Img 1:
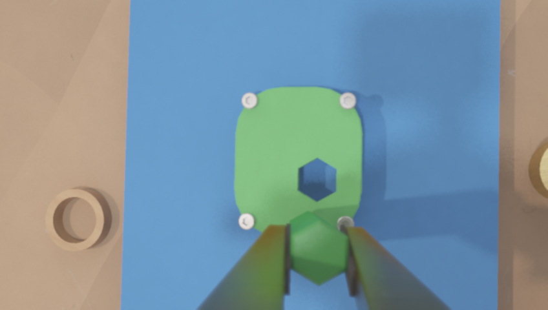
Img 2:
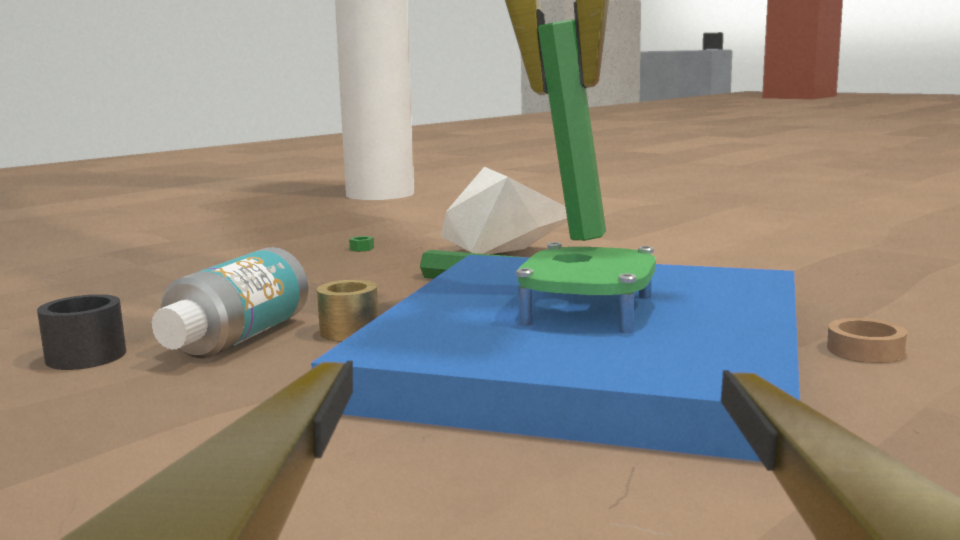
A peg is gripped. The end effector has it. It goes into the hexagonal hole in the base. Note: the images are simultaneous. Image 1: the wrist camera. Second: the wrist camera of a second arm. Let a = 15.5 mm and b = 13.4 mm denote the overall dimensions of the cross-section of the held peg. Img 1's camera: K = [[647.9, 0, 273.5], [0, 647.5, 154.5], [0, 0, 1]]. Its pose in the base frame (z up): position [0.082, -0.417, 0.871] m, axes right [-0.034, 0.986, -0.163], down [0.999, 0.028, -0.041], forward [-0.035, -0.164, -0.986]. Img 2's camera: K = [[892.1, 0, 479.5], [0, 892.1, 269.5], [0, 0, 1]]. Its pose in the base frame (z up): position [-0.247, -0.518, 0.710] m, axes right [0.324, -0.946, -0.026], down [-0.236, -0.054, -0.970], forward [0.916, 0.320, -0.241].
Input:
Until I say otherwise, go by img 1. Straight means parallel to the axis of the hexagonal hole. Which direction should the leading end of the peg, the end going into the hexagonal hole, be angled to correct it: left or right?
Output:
right
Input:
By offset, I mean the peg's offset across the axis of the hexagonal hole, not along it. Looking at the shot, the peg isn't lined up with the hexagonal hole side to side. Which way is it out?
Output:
Left
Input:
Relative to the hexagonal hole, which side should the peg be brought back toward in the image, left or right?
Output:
Right
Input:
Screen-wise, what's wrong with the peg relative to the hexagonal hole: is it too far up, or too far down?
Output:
It's too far down on the screen.
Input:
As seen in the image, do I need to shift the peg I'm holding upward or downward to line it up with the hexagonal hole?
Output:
upward
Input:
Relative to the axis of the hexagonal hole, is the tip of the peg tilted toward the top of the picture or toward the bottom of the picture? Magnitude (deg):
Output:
down, 1°
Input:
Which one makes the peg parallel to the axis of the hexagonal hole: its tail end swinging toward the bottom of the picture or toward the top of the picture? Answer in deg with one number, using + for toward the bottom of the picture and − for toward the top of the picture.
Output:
1
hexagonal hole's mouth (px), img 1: (316, 179)
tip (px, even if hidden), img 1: (307, 231)
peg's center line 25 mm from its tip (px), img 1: (310, 236)
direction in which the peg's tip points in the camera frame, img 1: [0.02, 0.06, 1.00]
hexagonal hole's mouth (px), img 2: (572, 258)
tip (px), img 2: (588, 236)
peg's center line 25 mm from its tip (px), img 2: (579, 176)
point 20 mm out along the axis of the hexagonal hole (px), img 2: (572, 207)
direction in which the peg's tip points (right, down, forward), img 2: [0.17, 0.96, 0.21]
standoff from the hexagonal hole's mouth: 4.5 mm
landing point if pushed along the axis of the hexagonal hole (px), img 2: (588, 247)
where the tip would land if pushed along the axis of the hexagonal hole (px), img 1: (309, 230)
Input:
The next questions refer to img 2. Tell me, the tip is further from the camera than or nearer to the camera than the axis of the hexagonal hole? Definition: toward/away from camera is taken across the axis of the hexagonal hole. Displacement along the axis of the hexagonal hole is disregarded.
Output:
further
